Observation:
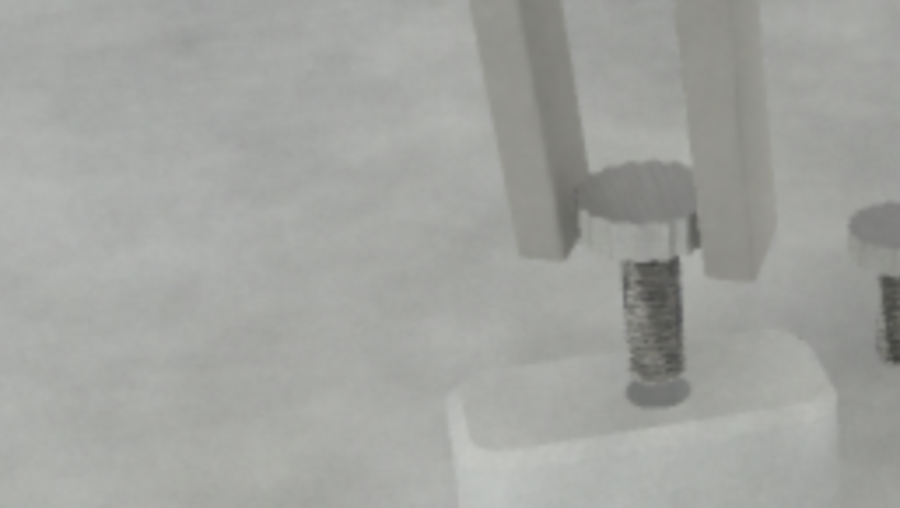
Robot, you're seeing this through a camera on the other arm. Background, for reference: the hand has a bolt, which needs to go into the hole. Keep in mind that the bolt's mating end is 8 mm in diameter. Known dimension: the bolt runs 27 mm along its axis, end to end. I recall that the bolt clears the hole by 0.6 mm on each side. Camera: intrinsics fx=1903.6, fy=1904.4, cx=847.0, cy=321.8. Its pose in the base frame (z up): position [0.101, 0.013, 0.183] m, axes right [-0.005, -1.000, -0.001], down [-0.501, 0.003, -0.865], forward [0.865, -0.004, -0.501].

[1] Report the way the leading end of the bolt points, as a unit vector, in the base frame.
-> [0.00, 0.00, -1.00]
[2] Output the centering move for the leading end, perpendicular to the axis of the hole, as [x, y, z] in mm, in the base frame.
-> [-0.5, 0.0, 0.0]
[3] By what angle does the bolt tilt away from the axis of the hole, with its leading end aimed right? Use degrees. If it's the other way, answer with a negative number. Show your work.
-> Leading end at [657, 370]
20 mm back along its center line: [649, 241]
If it were straight, that would be at [649, 241]
The difference has a component of 0.1 px left
At about 7.59 px/mm, that's 0.1 / 7.59 = 0.0 mm
Its back end leans asin(0.0 / 20) = 0° that way
Final answer: 0
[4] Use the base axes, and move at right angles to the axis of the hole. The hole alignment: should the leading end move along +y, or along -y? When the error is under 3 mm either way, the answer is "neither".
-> neither
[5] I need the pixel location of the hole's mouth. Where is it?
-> [658, 391]
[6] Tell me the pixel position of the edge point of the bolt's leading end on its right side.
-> [685, 368]
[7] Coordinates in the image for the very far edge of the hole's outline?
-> [656, 373]
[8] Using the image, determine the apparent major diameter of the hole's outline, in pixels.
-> 67 px
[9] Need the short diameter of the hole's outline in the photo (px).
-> 35 px
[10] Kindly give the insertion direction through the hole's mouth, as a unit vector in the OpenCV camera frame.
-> [0.00, 0.87, 0.50]
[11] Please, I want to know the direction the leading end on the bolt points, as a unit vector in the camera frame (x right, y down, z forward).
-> [0.00, 0.87, 0.50]
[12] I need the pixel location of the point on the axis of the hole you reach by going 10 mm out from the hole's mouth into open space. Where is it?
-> [654, 328]
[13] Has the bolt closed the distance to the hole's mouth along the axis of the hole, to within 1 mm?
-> no
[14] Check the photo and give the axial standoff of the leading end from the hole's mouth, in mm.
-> 3.0 mm
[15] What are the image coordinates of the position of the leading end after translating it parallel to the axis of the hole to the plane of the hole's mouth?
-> [658, 389]
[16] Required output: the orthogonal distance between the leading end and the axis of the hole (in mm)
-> 0.5 mm
